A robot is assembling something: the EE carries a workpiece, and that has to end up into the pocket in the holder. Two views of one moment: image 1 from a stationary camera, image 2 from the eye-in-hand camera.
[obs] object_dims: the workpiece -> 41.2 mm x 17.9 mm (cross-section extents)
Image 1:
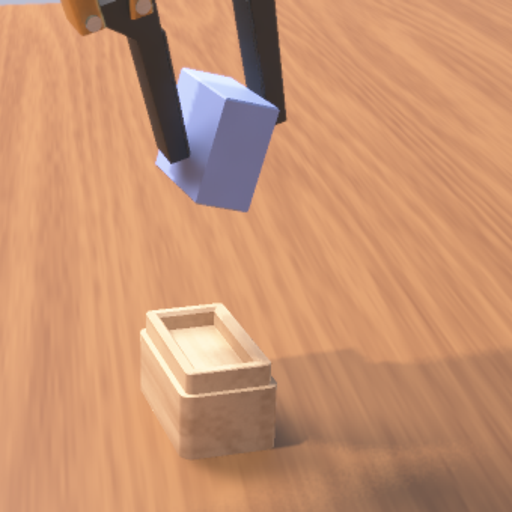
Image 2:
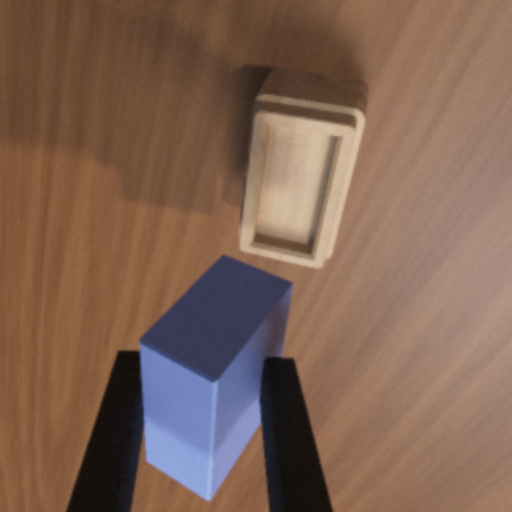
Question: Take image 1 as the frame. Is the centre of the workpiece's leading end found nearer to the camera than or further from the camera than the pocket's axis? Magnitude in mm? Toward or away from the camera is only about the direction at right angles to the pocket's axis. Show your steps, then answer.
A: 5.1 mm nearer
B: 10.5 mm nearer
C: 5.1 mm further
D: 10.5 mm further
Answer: Image 1: leading end at (199, 188), pocket at (205, 336)
Image 2: leading end at (251, 330), pocket at (290, 195)
Let g be the gap along the axis, d the offset away from image 1's camera, and s the offset to the right in image 1
s ≈ -2.9 mm
In image 1 it looks 47.5 mm out along the axis: 0.91 g + 0.42 d = 47.5
In image 2 it looks 34.7 mm out along the axis: 0.54 g + 0.82 d - 0.17 s = 34.7
Solving: g = 47.3 mm, d = 10.5 mm
Final answer: D
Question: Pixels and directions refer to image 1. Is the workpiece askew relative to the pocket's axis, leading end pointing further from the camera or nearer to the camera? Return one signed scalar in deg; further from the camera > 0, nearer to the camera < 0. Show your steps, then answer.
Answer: If it were straight, the workpiece would be seen about 72° from end-on
It's seen about 77° from end-on
Its rear end leans 77 - 72 = 5° further from the camera, so its leading end points nearer to the camera
Final answer: -5
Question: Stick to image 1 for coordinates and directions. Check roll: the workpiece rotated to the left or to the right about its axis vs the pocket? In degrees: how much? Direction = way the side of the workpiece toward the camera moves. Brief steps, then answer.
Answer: Across its leading end, its midline runs from (175, 184) to (222, 192)
Matched to the pocket, that would run from (175, 184) to (223, 193)
So it's rolled about 2° to the right
Final answer: 2° right
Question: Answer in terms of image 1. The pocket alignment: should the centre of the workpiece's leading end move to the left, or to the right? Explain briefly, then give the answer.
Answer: Leading end at (199, 188), pocket at (205, 336)
Gap along the axis ≈ 47.5 mm
Pushed straight in, it lands at (197, 323)
Its miss has a component of 8.6 px to the left
Scale that way ≈ 3.0 px/mm
Offset = 8.6 / 3.0 = 2.9 mm
Final answer: right
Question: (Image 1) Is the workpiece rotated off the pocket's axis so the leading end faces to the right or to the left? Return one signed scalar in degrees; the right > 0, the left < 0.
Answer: -15
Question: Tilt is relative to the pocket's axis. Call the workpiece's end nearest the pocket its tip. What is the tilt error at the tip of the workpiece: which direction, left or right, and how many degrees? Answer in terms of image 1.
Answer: Left, 15°
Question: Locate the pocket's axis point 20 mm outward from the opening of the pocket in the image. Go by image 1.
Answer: (206, 280)
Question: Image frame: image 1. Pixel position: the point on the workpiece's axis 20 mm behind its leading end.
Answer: (217, 128)
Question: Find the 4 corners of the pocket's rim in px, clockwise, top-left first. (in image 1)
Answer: (159, 314), (214, 308), (255, 359), (196, 366)
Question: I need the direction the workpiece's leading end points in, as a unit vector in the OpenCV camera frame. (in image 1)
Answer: [-0.23, 0.90, 0.38]
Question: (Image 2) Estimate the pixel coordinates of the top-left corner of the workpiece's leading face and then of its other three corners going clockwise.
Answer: (226, 255), (291, 282), (273, 396), (219, 368)
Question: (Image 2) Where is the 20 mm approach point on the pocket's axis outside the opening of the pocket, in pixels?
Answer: (279, 233)
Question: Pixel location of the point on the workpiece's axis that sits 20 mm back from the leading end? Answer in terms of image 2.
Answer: (209, 384)
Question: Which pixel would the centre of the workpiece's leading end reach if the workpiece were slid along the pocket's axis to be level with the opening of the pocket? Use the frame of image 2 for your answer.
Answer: (284, 224)
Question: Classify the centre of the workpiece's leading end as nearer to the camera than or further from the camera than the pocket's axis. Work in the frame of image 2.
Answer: further
